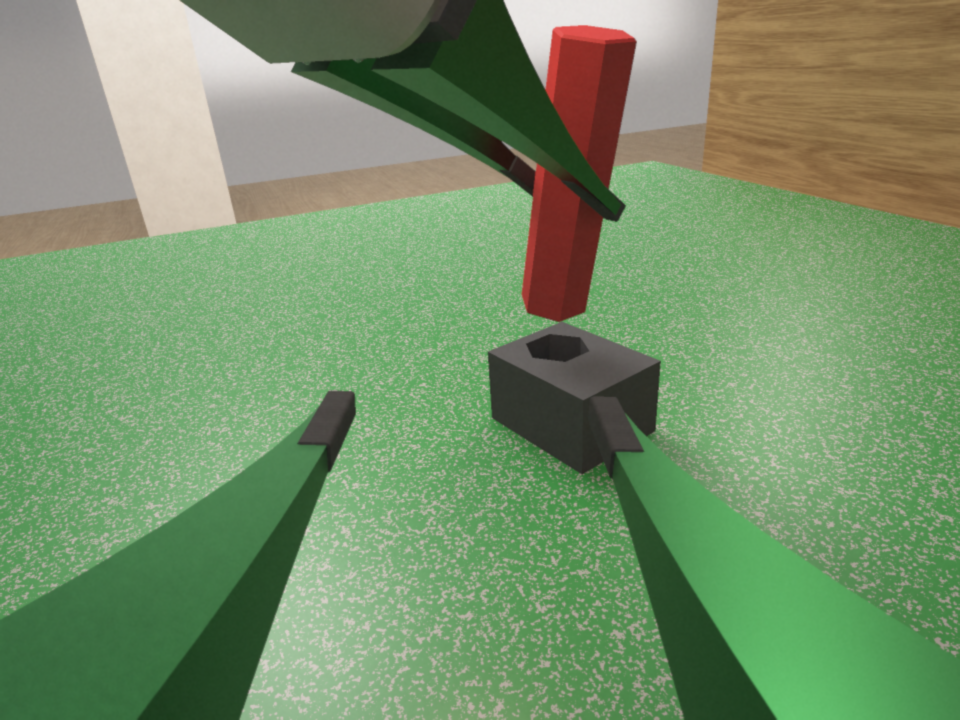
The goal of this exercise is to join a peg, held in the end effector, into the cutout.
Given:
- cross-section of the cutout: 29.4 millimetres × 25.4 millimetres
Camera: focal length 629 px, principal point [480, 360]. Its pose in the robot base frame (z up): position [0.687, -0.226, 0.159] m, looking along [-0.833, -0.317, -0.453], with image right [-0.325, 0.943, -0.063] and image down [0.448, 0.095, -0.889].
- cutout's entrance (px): [557, 347]
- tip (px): [552, 305]
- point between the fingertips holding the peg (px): [582, 205]
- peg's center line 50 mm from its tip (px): [569, 192]
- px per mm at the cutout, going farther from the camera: 1.0
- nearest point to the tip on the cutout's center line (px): [556, 303]
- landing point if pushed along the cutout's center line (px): [553, 349]
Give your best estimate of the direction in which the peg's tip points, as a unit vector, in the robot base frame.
[-0.12, -0.17, -0.98]
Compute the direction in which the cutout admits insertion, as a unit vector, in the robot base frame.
[0.00, 0.00, -1.00]
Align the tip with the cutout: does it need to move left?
no
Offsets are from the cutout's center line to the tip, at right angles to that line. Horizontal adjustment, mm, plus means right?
1.7 mm
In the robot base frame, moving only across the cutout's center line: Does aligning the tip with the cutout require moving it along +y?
yes
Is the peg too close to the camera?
Yes.
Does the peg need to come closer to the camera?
No.
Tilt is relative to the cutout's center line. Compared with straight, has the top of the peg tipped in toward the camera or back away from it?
It has tipped 9 degrees in toward the camera.
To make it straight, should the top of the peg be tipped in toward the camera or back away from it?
It should be tipped 9 degrees back away from the camera.
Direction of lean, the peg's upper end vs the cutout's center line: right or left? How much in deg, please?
right, 8 degrees
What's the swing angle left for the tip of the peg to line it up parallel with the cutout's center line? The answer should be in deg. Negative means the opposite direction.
-8
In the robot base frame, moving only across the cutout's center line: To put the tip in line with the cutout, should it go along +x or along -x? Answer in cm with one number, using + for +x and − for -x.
-0.21
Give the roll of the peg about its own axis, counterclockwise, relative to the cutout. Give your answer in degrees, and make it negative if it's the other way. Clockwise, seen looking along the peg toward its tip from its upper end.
-2
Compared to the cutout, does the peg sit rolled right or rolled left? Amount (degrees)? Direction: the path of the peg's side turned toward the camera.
left, 2 degrees
